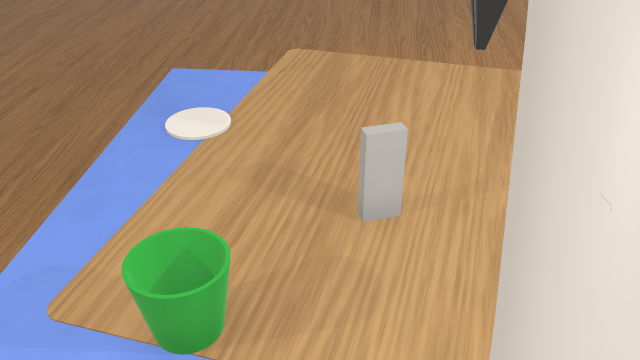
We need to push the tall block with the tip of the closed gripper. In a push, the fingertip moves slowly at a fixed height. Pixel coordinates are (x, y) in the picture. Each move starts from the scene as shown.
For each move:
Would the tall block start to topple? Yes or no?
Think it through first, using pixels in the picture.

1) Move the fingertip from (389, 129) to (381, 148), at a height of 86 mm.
Center of mass: (381, 173)
The push is 86 mm up, and the edge of the base is 9 mm past the center of mass.
Tipping takes table friction over about 0.1, and most tables have more.
Answer: Yes

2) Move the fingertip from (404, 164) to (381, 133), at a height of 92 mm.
Center of mass: (381, 173)
The push is 92 mm up, and the edge of the base is 8 mm past the center of mass.
Tipping takes table friction over about 0.1, and most tables have more.
Answer: Yes
